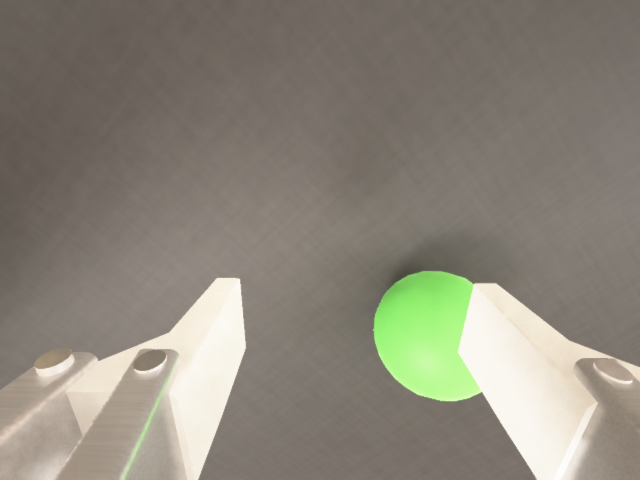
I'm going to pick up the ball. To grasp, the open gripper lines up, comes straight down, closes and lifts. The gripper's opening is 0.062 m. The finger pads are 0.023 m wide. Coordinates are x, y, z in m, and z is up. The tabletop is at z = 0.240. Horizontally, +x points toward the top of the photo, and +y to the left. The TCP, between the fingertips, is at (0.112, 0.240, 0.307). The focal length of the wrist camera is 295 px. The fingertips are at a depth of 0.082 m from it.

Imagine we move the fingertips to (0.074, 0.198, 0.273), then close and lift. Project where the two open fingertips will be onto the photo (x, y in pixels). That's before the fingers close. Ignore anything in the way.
(367, 342) and (510, 345)

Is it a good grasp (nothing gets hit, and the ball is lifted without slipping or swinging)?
Yes

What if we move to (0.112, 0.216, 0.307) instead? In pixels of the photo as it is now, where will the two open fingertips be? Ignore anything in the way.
(326, 314) and (547, 319)

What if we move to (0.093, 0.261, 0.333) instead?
(123, 456) and (406, 462)

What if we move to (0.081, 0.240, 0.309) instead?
(251, 402) and (450, 406)

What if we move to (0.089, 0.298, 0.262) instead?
(144, 296) and (281, 299)
